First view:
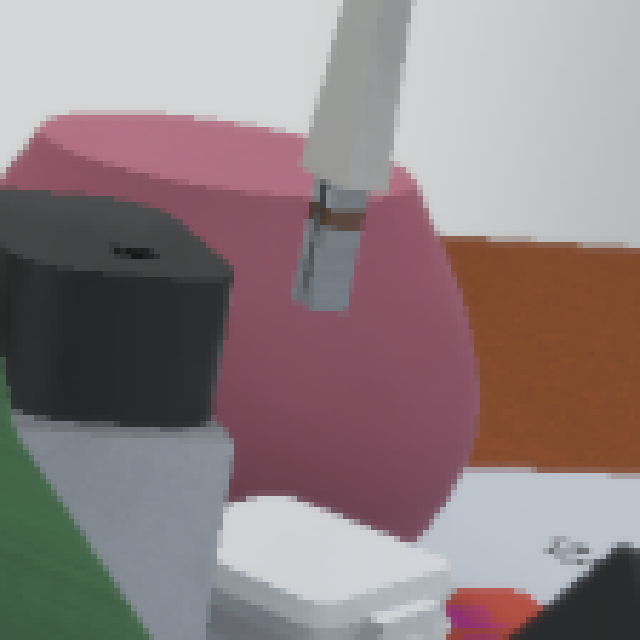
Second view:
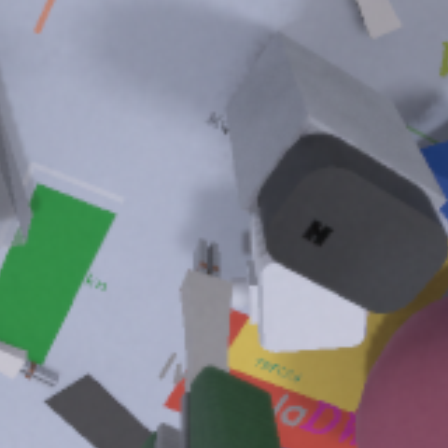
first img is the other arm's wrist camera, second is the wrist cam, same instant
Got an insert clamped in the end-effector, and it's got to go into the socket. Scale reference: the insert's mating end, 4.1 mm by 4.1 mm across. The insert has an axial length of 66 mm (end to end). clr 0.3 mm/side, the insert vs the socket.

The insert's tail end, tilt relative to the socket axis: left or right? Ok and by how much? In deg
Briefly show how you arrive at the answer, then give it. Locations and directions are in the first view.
Tip at [318, 306]
30 mm back along its center line: [373, 24]
If it were straight, that would be at [363, 22]
The difference has a component of 9.8 px right
At about 10.01 px/mm, that's 9.8 / 10.01 = 1.0 mm
Its tail end leans asin(1.0 / 30) = 2° that way, so its tip points left
Final answer: 2° right
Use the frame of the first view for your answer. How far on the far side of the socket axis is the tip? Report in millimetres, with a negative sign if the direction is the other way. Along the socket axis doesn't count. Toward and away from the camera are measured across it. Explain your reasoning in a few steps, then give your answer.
The first view: tip at [318, 306], socket at [135, 252]
The second view: tip at [205, 248], socket at [317, 233]
Let g be the gap along the axis, d the offset away from the first view's camera, and s the offset to the right in the first view
s ≈ 20.0 mm
In the first view it looks -2.7 mm out along the axis: 0.98 g + 0.22 d - 0.01 s = -2.7
In the second view it looks -3.2 mm out along the axis: 0.53 g + 0.79 d + 0.32 s = -3.2
Solving: g = 0.2 mm, d = -12.3 mm
Final answer: -12.3
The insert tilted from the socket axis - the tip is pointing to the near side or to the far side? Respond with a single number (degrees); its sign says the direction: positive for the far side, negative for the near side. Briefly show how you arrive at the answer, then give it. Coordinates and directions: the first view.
If it were straight, the insert would be seen about 77° from end-on
It's seen about 76° from end-on
Its tail end leans 77 - 76 = 1° to the near side, so its tip points to the far side
Final answer: 1
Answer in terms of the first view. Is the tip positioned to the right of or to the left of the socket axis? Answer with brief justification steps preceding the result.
Tip at [318, 306], socket at [135, 252]
Gap along the axis ≈ 0.2 mm
Pushed straight in, it lands at [317, 308]
Its miss has a component of 188.8 px right
Scale that way ≈ 9.42 px/mm
Offset = 188.8 / 9.42 = 20.0 mm
Final answer: right
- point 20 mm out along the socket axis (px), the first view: [160, 74]
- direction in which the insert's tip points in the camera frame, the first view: [-0.14, 0.97, 0.22]
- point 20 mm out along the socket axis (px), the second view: [332, 287]
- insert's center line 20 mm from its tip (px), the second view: [206, 304]
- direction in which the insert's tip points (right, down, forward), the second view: [0.00, -0.63, 0.77]
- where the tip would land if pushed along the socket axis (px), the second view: [205, 248]
